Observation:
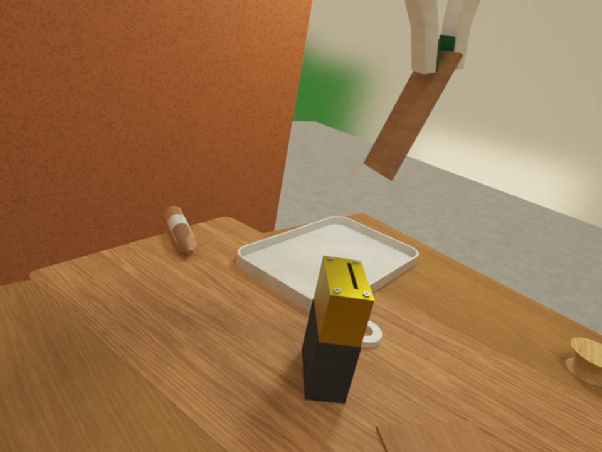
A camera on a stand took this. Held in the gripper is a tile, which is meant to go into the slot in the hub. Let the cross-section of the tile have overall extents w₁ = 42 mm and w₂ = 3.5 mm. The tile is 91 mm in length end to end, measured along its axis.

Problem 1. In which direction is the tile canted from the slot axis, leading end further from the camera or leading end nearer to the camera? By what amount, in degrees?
Nearer, 12 degrees
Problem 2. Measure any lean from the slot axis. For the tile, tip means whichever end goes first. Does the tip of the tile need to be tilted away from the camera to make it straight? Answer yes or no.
yes
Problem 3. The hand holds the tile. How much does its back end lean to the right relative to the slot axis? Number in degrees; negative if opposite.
+15
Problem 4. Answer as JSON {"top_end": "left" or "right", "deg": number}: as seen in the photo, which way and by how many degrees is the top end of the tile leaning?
{"top_end": "right", "deg": 15}
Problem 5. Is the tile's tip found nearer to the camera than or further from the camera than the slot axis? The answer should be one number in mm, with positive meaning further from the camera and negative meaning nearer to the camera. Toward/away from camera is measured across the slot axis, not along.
-0.7
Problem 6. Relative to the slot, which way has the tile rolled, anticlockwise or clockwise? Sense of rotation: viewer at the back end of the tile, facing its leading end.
Anticlockwise
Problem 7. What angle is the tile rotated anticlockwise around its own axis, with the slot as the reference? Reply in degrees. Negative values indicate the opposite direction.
+14
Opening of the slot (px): [352, 275]
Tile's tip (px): [376, 171]
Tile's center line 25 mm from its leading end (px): [394, 140]
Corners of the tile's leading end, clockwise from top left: [363, 163], [366, 165], [392, 181], [388, 179]
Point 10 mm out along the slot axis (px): [355, 264]
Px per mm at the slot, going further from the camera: 0.6
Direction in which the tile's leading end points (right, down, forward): [-0.45, 0.86, 0.24]
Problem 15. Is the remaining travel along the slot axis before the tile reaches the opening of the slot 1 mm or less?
No
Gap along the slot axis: 88.5 mm
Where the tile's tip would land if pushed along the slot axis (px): [350, 275]
